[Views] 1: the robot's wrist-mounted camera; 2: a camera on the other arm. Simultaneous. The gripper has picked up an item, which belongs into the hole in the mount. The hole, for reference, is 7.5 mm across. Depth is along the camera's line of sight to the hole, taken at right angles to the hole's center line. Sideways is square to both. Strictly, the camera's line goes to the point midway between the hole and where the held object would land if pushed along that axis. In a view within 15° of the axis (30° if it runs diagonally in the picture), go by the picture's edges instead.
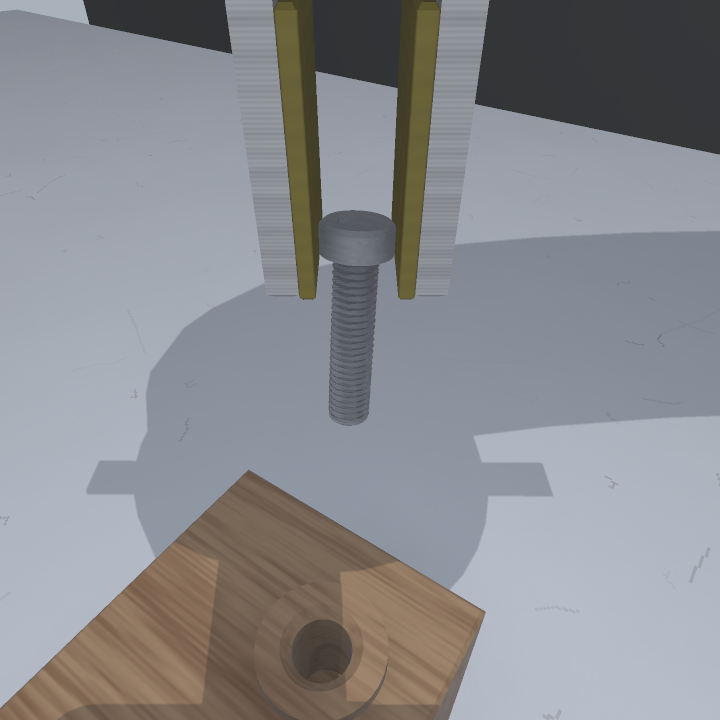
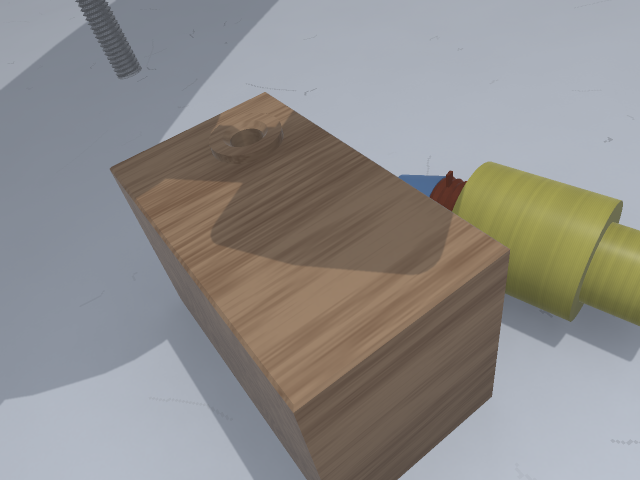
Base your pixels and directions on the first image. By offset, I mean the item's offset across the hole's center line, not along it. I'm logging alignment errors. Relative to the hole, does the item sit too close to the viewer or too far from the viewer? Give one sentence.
It sits too far from the viewer.
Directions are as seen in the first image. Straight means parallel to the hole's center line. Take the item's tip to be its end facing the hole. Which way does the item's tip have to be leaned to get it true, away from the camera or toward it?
Away
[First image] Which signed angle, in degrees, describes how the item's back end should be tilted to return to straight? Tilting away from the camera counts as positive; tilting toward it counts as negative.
-8°
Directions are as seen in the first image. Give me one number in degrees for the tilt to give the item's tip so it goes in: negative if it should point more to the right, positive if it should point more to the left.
-2°
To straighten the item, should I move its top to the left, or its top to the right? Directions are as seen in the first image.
Top to the left
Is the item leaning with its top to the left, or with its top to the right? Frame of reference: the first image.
Top to the right
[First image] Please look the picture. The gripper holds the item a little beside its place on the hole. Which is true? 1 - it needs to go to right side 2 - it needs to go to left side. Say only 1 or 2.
2
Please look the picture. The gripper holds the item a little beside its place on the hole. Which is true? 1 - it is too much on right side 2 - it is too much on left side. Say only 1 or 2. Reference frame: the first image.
1
